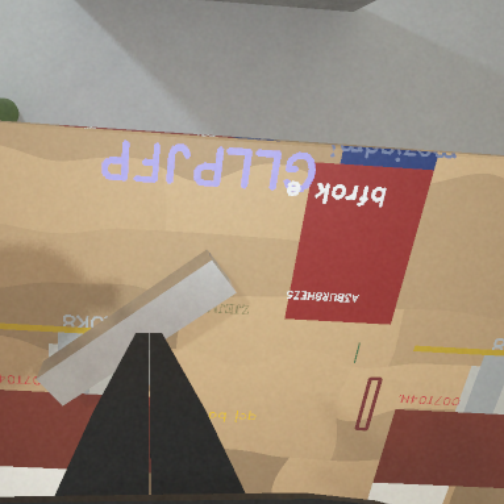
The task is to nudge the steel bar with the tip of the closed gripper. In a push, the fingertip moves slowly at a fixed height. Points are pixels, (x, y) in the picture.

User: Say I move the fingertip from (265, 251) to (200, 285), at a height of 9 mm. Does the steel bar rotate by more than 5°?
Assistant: No
